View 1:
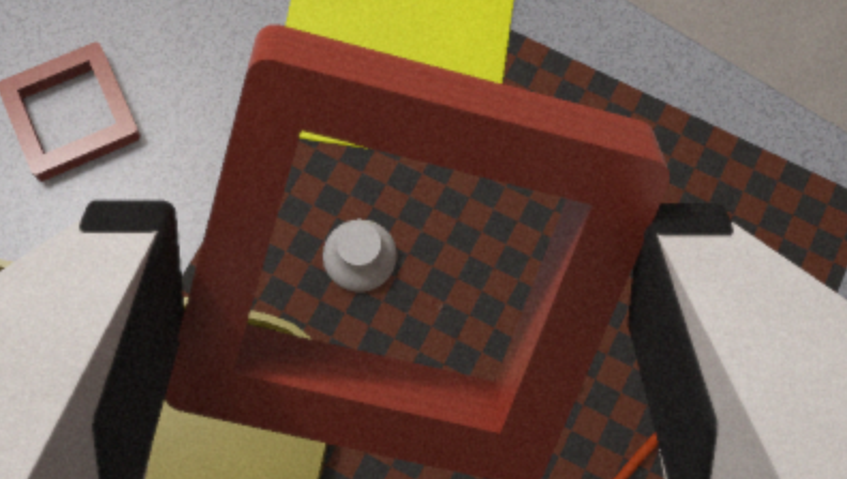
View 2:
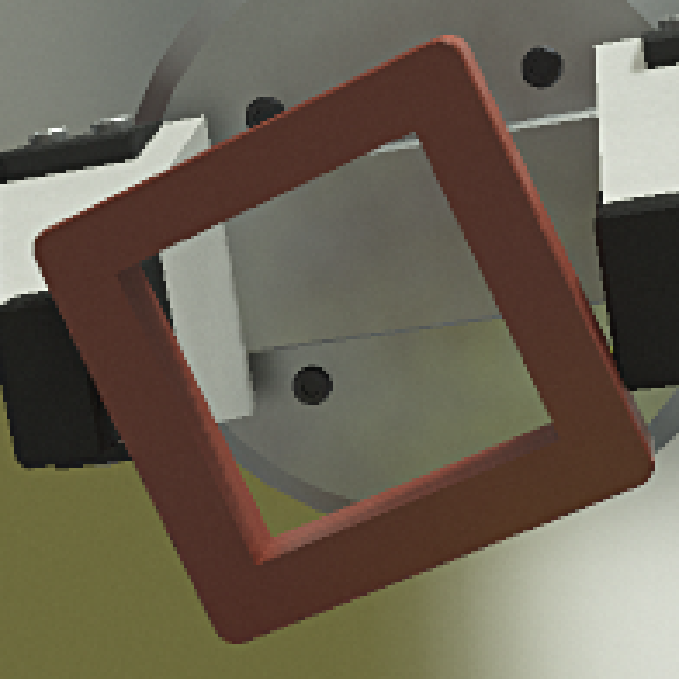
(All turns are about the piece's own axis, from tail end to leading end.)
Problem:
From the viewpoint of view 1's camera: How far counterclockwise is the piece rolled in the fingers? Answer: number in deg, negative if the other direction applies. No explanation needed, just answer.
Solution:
-16
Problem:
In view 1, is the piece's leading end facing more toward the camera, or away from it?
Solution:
away
